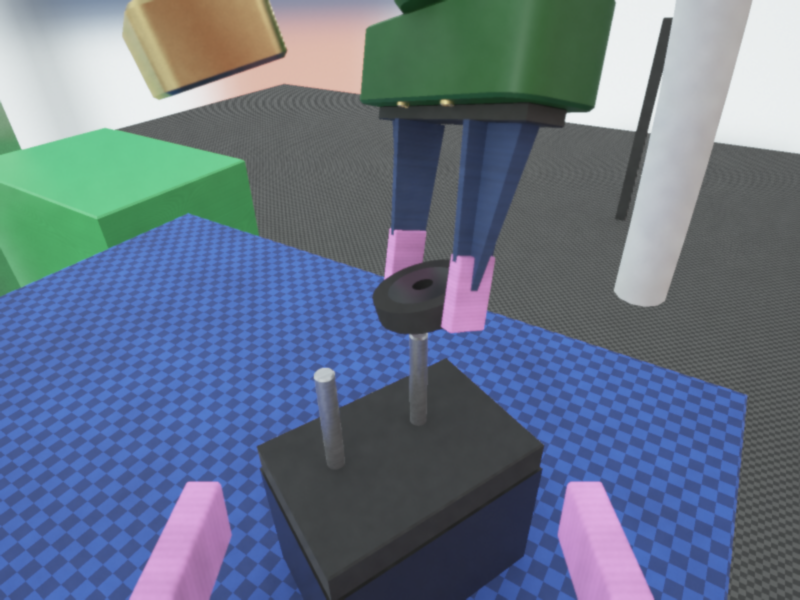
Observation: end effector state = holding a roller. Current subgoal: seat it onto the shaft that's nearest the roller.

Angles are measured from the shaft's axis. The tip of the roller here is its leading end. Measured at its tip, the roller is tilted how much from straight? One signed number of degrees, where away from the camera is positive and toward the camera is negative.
-5°

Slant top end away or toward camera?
toward

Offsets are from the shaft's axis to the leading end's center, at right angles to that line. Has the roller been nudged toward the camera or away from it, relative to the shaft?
Toward it

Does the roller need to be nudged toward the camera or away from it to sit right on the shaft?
Away from it

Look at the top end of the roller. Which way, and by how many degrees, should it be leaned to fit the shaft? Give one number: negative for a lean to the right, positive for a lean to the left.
-15°
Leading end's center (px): (428, 305)
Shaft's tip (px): (418, 333)
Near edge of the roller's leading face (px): (427, 334)
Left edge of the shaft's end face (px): (410, 333)
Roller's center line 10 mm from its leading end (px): (423, 286)
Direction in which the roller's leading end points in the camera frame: [0.27, 0.85, 0.45]
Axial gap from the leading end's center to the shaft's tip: 17.0 mm
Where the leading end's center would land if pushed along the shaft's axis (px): (428, 335)
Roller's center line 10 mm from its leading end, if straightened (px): (429, 287)
